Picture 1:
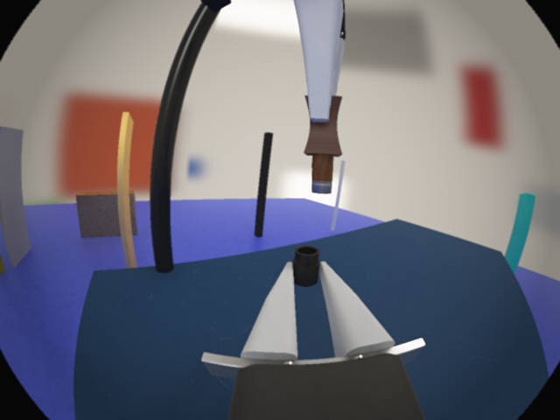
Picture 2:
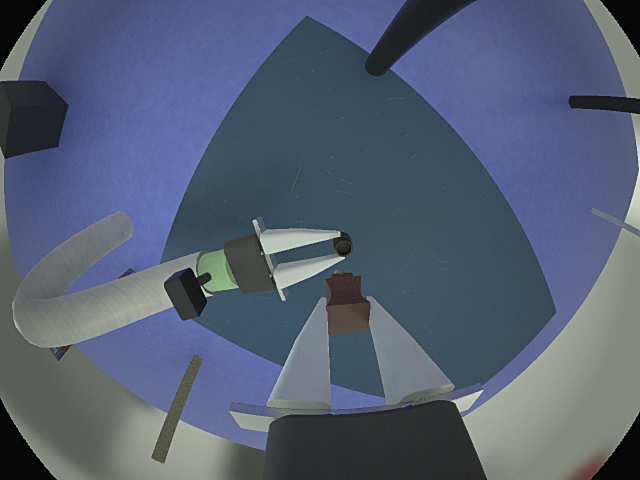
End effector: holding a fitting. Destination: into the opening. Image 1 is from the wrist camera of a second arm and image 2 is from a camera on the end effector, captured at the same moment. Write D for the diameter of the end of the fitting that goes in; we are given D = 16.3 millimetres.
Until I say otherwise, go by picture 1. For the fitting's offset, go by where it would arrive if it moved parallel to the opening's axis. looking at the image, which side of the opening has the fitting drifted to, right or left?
right
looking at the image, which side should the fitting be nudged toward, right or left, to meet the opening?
left
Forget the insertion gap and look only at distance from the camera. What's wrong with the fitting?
Too close to the camera.
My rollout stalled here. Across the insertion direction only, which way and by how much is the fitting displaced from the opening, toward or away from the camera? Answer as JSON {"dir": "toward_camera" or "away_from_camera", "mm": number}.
{"dir": "toward_camera", "mm": 8.9}
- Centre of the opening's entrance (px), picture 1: (307, 250)
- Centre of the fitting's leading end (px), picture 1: (321, 193)
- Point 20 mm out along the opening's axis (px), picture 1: (308, 228)
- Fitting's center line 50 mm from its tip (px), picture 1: (323, 128)
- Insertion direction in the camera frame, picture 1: [-0.02, 0.98, 0.20]
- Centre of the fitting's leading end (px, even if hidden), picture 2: (341, 275)
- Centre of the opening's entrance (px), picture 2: (344, 248)
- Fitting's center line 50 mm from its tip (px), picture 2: (345, 303)
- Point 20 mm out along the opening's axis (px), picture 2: (345, 254)
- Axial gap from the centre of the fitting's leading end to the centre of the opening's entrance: 52.0 mm
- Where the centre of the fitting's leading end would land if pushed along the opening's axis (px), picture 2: (337, 256)
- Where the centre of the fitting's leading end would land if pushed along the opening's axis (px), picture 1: (316, 254)
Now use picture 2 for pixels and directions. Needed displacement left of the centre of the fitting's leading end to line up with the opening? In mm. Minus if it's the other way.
-9.8
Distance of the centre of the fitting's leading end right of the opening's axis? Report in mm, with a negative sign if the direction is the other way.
-9.8
